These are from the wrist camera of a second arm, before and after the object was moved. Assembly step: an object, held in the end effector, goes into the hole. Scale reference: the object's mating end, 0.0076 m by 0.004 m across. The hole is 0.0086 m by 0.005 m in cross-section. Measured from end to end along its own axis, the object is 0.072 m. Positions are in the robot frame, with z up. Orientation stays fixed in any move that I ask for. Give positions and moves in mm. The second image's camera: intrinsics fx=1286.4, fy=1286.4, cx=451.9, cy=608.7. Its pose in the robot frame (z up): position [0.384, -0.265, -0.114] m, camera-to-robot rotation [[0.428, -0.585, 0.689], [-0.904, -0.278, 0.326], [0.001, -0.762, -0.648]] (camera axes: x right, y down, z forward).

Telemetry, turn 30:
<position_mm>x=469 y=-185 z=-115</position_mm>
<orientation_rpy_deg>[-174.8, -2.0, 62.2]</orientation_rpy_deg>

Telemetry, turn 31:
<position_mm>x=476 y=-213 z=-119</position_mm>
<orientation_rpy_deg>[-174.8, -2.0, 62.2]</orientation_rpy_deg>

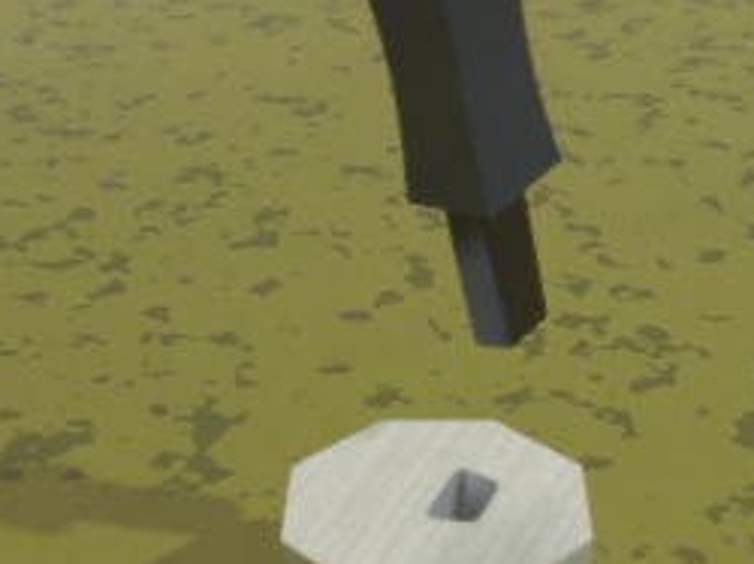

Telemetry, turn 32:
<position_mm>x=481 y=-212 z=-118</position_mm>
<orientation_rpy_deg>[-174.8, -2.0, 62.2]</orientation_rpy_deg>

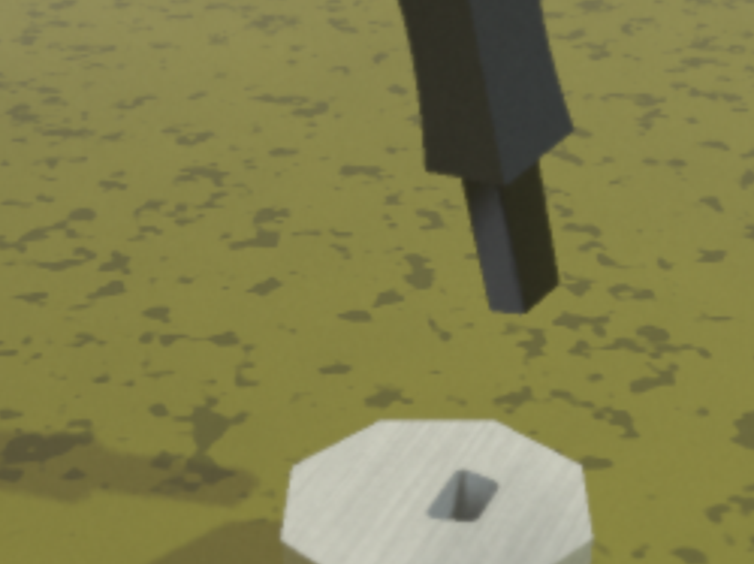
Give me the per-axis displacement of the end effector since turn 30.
x=12 y=-27 z=-3

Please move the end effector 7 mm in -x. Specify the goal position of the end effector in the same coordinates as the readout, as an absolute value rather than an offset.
x=474 y=-212 z=-118

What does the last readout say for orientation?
[-174.8, -2.0, 62.2]
